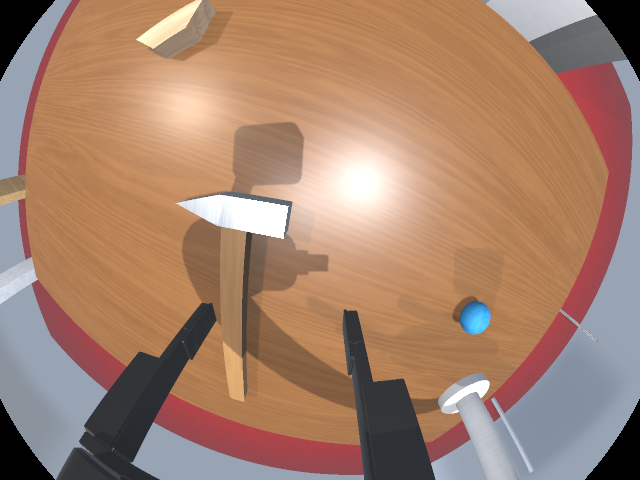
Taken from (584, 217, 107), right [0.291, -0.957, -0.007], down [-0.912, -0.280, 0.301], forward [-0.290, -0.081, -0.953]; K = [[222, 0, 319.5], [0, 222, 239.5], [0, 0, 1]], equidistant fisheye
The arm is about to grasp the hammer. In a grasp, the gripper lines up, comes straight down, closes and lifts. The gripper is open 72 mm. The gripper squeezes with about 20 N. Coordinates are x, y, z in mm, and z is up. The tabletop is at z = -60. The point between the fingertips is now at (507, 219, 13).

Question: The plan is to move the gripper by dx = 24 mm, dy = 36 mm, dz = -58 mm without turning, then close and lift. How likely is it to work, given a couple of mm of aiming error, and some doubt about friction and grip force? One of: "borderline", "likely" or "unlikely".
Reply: likely

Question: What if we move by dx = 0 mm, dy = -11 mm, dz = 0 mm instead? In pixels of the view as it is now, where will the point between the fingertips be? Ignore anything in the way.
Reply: (294, 322)

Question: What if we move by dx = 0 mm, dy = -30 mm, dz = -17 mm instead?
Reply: (328, 312)

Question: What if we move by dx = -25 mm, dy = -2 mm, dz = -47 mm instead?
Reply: (281, 304)

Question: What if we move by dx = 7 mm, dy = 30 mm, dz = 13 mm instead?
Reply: (213, 303)
